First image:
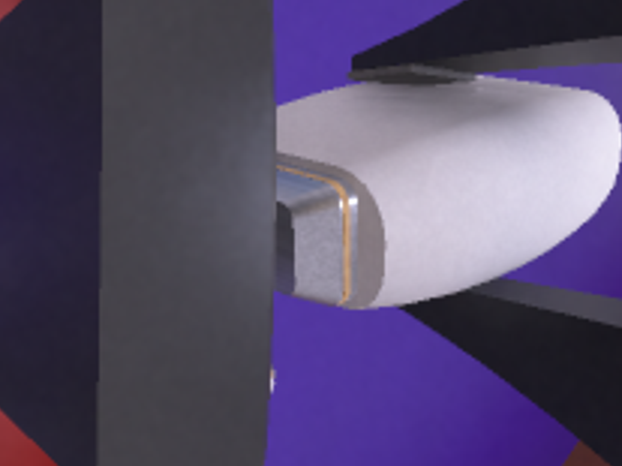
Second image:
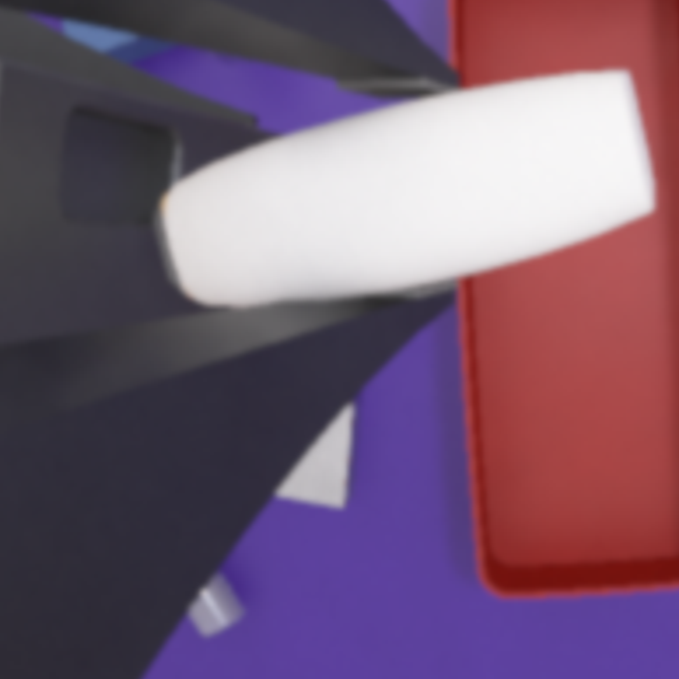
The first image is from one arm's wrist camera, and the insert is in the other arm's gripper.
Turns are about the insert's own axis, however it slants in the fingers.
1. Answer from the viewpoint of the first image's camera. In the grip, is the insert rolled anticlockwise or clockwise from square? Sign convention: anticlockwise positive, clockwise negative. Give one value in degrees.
-9

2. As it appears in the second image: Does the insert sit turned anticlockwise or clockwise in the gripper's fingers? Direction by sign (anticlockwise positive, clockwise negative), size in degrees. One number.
9

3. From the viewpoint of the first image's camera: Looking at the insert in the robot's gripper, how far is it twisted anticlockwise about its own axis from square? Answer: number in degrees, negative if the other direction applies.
-9

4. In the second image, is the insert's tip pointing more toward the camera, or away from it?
away

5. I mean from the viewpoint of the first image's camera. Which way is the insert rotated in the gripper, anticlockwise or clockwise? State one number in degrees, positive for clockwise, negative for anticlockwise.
9
